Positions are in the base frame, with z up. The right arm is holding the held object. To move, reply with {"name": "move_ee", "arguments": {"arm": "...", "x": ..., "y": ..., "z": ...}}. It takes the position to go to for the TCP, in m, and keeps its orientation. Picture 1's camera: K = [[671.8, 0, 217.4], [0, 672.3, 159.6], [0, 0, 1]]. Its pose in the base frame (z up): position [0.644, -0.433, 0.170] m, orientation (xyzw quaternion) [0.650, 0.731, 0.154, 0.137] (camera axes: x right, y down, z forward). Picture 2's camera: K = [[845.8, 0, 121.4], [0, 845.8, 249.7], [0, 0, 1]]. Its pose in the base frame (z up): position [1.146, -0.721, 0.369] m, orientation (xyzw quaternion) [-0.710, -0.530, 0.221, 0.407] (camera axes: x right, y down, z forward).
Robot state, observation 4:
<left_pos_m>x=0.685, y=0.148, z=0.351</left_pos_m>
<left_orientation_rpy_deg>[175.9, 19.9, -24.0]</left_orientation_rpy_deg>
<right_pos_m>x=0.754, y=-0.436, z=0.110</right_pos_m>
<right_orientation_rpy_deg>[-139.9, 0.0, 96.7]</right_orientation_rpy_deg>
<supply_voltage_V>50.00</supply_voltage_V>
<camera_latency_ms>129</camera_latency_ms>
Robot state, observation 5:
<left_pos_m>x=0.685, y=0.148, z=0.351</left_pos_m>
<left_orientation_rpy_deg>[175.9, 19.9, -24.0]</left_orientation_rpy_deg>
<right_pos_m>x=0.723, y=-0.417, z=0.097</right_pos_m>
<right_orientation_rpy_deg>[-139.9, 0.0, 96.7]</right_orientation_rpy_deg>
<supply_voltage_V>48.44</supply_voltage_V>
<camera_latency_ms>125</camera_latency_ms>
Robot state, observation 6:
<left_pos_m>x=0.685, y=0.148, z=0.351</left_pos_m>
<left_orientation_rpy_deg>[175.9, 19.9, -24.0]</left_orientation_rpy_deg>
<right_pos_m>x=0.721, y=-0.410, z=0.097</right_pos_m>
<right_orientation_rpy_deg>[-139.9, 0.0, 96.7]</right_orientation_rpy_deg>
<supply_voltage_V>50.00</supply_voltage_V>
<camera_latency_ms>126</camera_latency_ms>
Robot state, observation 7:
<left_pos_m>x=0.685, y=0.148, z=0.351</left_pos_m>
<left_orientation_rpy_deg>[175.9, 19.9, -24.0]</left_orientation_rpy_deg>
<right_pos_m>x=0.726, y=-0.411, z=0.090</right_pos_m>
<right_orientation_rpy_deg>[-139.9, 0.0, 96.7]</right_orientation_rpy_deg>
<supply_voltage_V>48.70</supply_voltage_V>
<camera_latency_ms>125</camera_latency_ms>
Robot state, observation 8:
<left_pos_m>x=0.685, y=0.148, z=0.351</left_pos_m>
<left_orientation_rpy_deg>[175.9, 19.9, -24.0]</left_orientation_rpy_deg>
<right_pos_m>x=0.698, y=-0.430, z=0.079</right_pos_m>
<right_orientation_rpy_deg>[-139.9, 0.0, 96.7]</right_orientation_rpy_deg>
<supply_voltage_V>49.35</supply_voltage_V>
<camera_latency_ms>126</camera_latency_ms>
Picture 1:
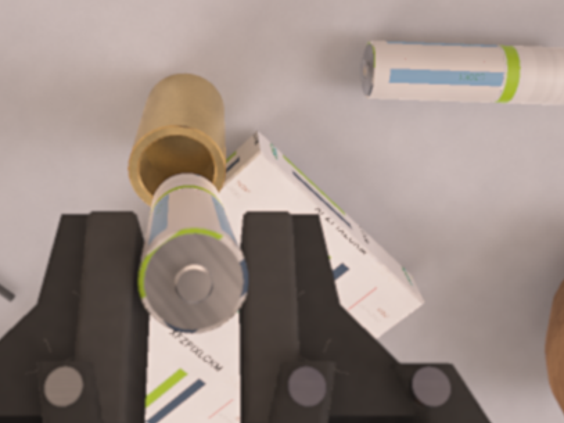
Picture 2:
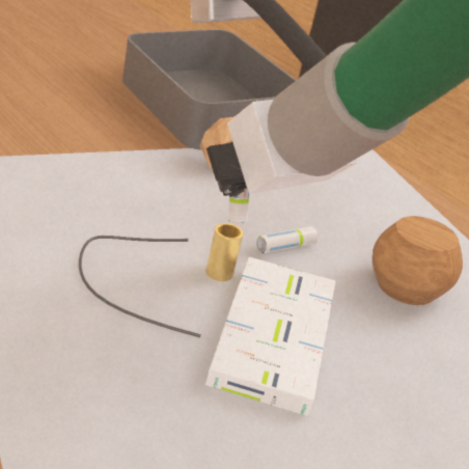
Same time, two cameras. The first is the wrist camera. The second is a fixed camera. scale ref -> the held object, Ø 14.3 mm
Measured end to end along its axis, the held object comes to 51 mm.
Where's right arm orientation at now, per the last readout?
[-139.9, 0.0, 96.7]
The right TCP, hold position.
{"name": "move_ee", "arguments": {"arm": "right", "x": 0.698, "y": -0.430, "z": 0.079}}
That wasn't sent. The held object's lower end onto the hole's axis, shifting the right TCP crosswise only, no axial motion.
{"name": "move_ee", "arguments": {"arm": "right", "x": 0.695, "y": -0.433, "z": 0.079}}
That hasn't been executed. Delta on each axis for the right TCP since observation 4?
x=-0.056, y=0.006, z=-0.031
